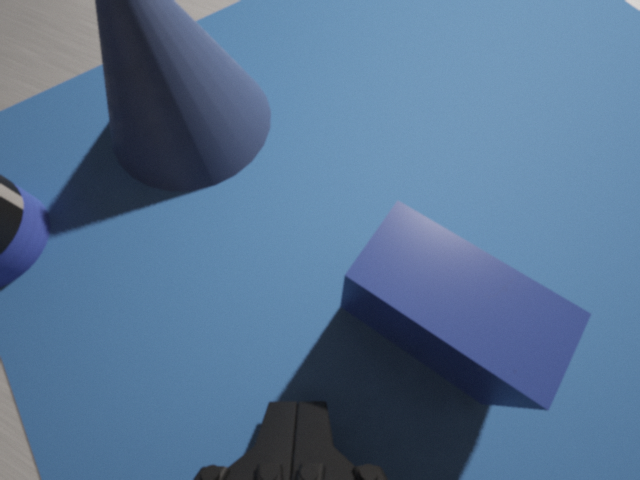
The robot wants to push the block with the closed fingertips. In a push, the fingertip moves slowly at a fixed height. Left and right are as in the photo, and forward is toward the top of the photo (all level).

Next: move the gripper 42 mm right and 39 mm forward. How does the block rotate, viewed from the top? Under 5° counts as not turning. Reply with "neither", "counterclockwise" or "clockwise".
clockwise

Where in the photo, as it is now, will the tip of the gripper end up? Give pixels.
(414, 295)

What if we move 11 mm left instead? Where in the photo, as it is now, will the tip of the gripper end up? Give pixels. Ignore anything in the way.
(265, 413)

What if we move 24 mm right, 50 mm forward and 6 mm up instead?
(364, 264)
